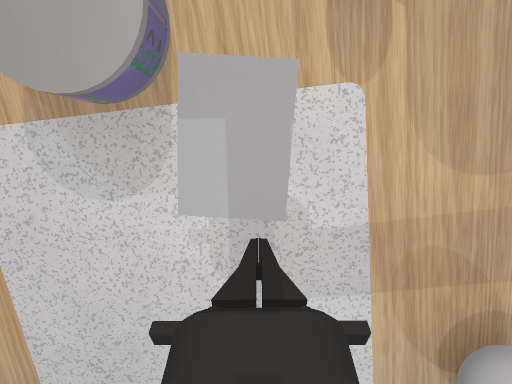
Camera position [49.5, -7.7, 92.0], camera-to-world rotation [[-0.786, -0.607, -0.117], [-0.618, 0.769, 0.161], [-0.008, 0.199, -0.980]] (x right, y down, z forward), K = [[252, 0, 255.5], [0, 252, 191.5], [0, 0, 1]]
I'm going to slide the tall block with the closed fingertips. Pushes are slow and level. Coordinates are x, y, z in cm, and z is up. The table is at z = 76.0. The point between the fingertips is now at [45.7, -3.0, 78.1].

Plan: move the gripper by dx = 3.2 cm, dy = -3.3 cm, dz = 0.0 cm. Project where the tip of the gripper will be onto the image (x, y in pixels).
[250, 167]

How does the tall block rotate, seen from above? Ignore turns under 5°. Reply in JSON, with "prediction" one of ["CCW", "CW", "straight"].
{"prediction": "straight"}

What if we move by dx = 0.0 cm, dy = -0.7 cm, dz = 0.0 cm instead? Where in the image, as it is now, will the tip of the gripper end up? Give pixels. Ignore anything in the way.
[265, 236]

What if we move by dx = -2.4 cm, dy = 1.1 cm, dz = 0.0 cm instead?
[278, 281]

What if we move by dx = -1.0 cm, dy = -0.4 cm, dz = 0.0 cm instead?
[276, 250]
